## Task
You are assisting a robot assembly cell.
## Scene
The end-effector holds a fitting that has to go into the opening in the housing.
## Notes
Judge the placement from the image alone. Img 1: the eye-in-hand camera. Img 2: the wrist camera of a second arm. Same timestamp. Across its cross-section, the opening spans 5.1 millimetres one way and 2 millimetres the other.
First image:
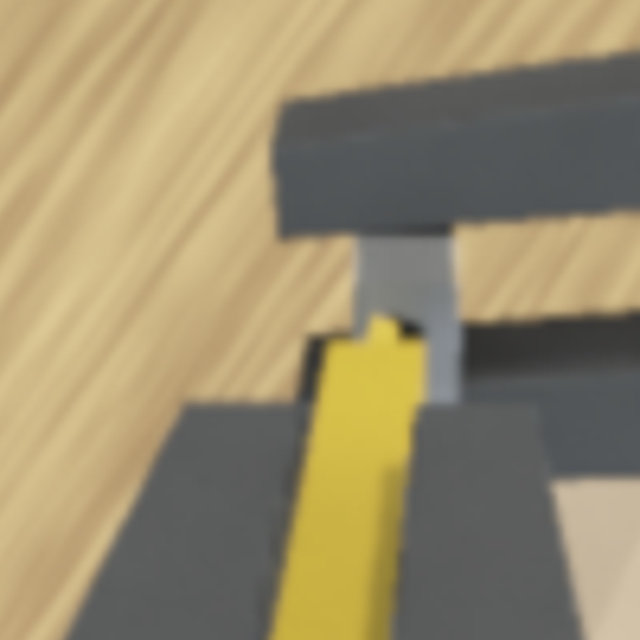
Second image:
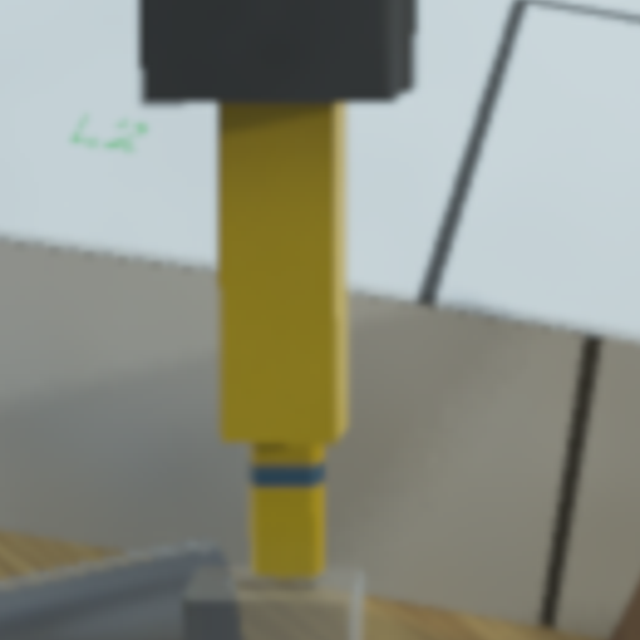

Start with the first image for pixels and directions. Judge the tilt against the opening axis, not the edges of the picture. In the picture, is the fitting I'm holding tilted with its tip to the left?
No
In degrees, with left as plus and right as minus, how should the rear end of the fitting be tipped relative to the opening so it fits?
-2.3°
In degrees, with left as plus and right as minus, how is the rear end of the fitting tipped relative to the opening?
+2.3°
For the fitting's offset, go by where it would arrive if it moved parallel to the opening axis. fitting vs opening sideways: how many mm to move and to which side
1 mm, right
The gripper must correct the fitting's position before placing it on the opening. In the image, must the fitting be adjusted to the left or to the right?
To the right
